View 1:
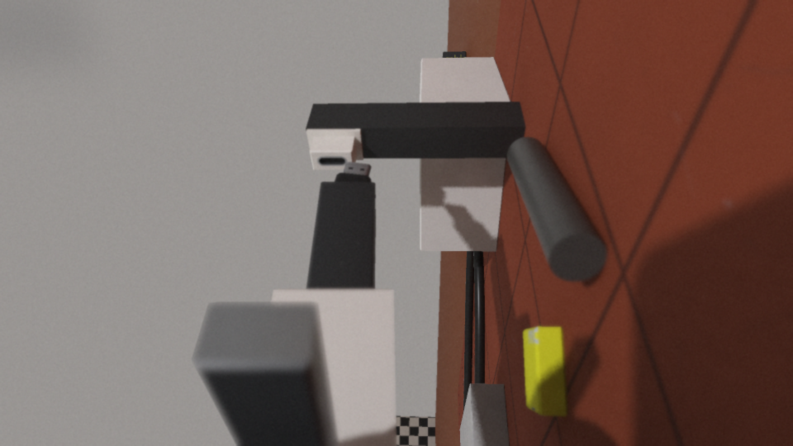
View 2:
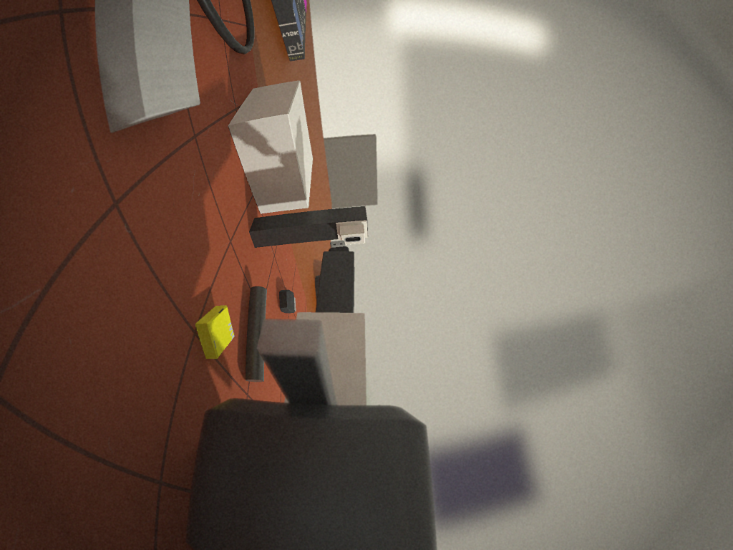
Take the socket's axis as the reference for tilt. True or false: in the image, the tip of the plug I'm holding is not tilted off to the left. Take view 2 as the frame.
False
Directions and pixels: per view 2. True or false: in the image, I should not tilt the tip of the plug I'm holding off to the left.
True
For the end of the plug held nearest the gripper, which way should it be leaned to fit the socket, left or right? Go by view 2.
left
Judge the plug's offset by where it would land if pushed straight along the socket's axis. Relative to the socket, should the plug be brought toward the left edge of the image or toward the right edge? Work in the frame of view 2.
It should be brought toward the right edge.
